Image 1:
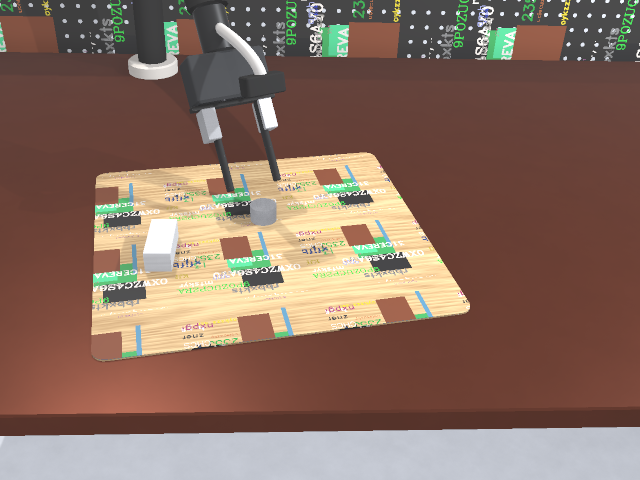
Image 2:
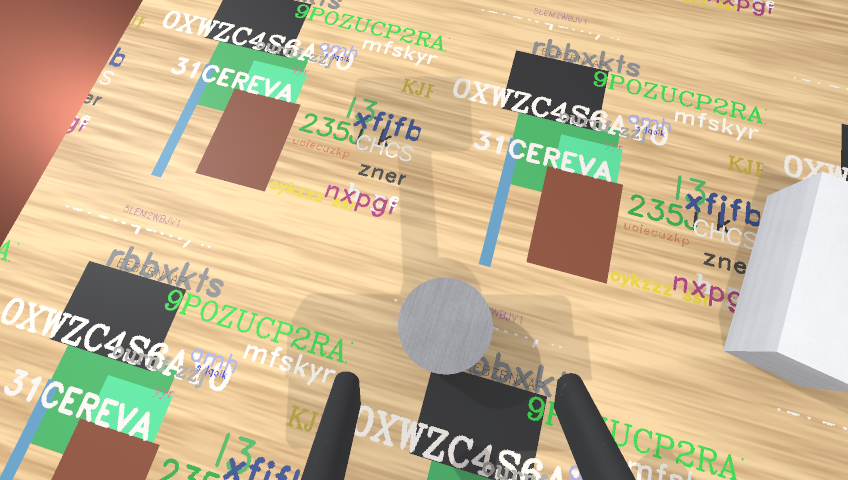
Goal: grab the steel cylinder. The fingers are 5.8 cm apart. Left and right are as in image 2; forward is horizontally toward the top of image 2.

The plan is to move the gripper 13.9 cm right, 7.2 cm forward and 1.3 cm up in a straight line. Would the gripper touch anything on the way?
No.
